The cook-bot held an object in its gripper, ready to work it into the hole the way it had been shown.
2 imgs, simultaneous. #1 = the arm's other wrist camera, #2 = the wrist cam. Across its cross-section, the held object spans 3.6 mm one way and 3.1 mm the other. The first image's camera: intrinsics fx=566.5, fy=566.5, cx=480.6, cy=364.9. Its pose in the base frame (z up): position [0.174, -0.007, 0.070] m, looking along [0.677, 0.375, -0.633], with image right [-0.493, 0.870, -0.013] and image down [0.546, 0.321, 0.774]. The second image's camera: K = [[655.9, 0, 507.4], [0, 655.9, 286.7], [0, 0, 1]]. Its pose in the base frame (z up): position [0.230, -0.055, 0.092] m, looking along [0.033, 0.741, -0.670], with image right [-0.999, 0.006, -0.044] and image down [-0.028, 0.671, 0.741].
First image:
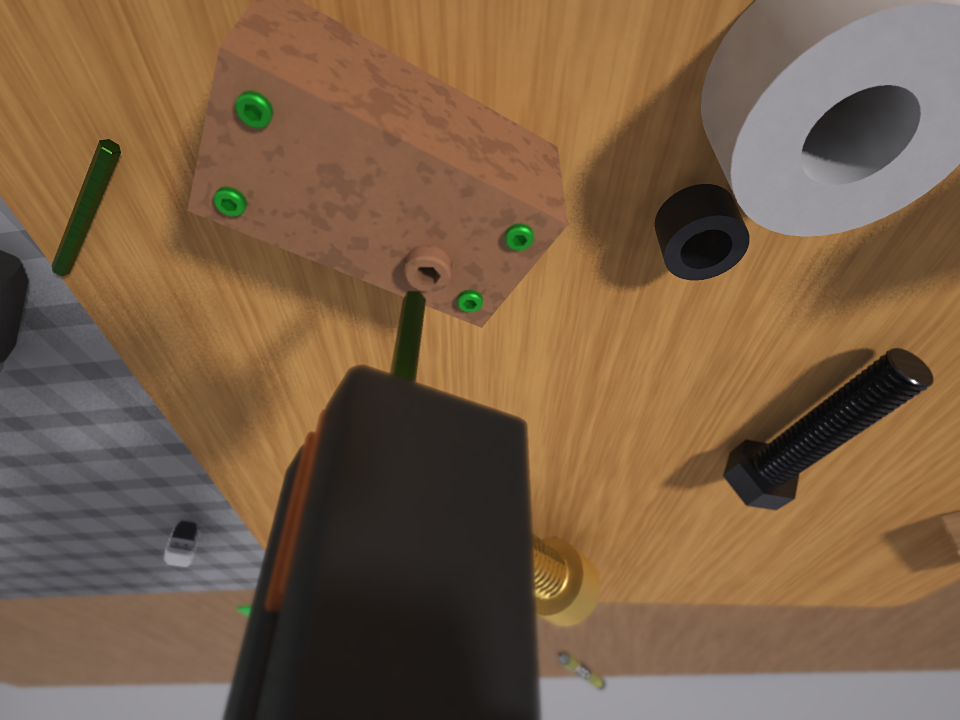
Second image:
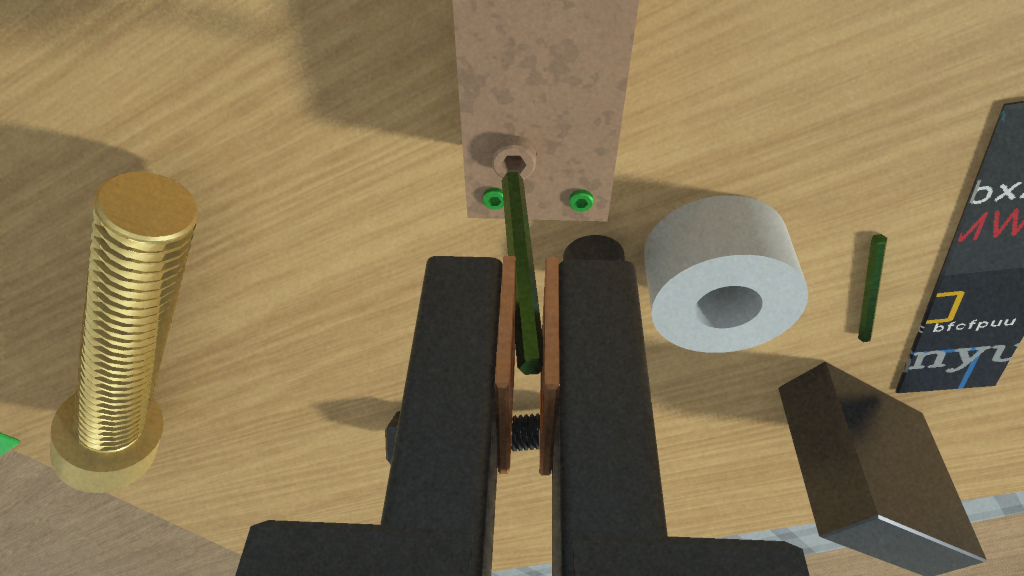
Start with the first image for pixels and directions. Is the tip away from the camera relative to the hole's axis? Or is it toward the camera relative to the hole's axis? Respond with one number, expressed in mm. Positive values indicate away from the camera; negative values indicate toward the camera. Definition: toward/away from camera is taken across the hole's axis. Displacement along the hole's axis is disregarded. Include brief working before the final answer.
The first image: tip at (414, 298), hole at (427, 276)
The second image: tip at (512, 179), hole at (513, 164)
Let g be the gap along the axis, d the offset away from the first image's camera, and s the offset to the right in the first image
s ≈ -1.6 mm
In the first image it looks 3.6 mm out along the axis: 0.67 g + 0.74 d + 0.01 s = 3.6
In the second image it looks -0.1 mm across the axis (right is positive): -0.92 d + 0.39 s = -0.1
Solving: g = 6.0 mm, d = -0.6 mm
Answer: -0.6
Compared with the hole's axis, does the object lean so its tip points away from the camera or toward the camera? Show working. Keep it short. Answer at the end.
Tip at (414, 298)
10 mm back along its center line: (408, 341)
If it were straight, that would be at (408, 346)
The difference has a component of 5.1 px toward the camera
At about 4.57 px/mm, that's 5.1 / 4.57 = 1.1 mm
Its rear end leans asin(1.1 / 10) = 6° that way, so its tip points away from the camera
Answer: away
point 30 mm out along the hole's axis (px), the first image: (410, 432)
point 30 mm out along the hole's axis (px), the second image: (505, 293)
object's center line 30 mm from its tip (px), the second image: (526, 311)
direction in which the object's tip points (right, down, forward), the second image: [-0.06, -0.70, 0.71]
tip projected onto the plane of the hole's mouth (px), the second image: (513, 156)
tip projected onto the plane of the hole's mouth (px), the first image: (417, 272)
